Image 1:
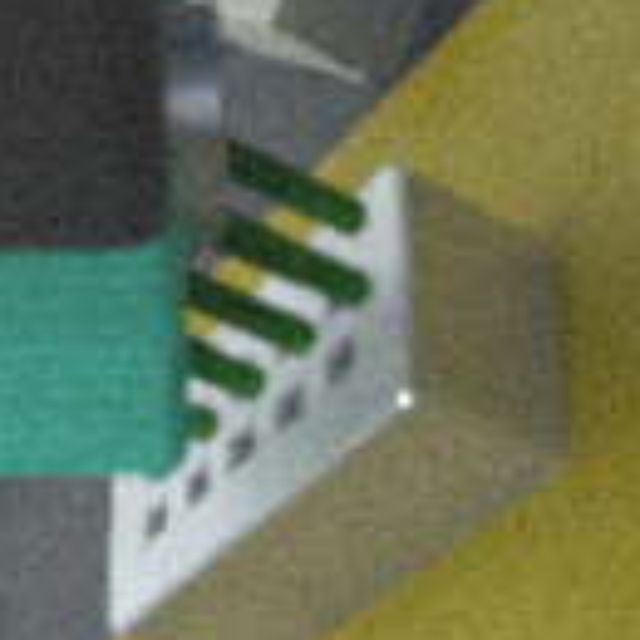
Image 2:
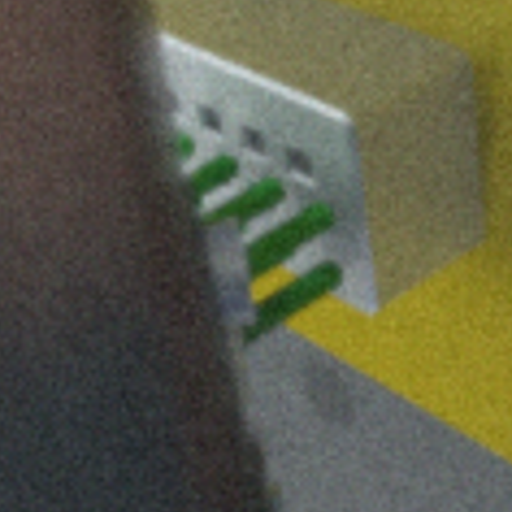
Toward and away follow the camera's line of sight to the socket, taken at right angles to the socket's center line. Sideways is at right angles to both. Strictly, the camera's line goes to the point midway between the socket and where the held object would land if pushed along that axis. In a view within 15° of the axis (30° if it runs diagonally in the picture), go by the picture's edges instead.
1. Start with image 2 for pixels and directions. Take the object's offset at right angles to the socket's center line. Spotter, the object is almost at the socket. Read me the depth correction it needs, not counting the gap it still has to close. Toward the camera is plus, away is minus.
-4.4 mm

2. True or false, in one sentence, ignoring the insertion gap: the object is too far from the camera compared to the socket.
False, it is not too far from the camera.

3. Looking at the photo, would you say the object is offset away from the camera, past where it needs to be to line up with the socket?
No

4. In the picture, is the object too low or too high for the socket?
It's too low in the picture.

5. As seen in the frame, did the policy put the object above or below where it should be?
Below

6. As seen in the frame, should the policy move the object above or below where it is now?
Above
